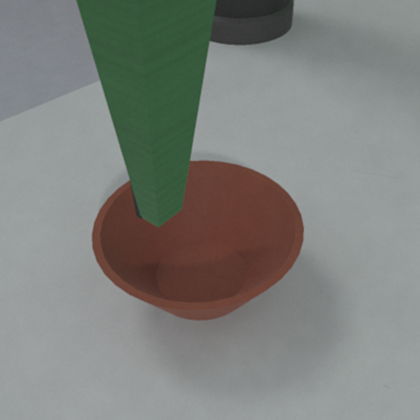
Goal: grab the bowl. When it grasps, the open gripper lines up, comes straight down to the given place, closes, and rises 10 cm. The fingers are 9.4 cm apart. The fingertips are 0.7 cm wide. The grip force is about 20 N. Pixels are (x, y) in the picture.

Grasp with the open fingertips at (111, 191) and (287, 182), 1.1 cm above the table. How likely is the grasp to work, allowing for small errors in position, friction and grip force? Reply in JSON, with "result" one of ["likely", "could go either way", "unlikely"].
{"result": "unlikely"}
